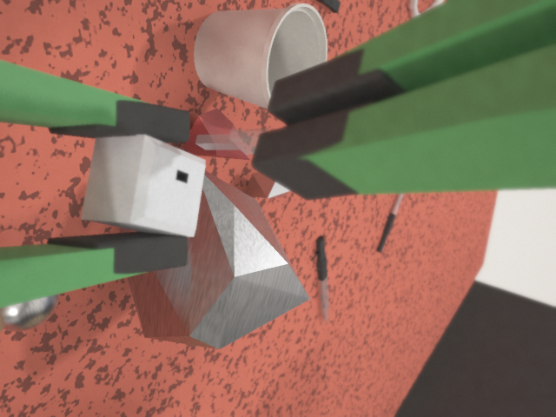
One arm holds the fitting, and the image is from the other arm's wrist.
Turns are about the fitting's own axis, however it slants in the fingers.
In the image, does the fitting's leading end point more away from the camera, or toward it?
Away
